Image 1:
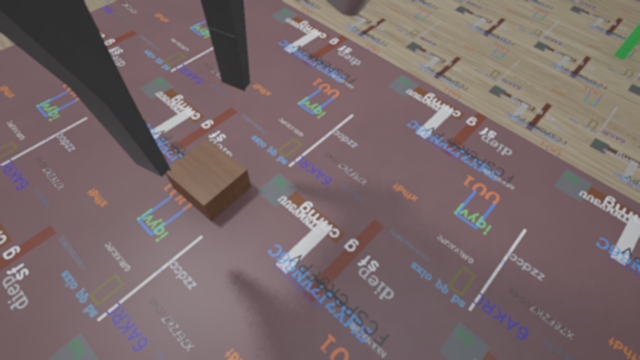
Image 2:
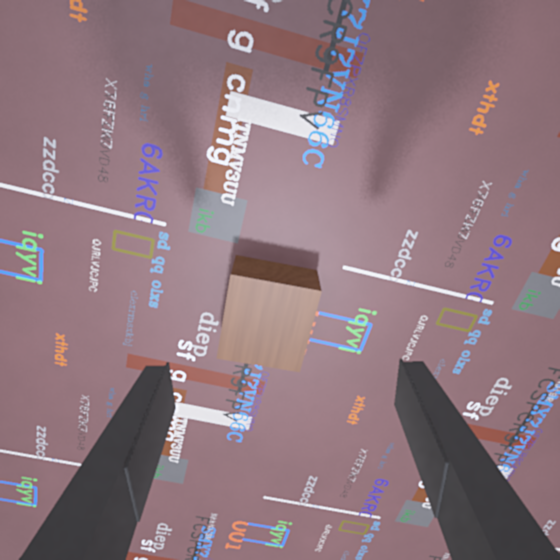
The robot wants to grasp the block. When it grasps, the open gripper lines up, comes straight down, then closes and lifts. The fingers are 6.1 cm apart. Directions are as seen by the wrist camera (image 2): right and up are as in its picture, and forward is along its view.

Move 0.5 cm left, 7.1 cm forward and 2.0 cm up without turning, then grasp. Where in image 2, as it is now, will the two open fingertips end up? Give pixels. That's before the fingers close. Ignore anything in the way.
[203, 298] and [341, 296]

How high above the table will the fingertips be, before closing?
1.3 cm

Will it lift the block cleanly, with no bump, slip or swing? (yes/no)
yes
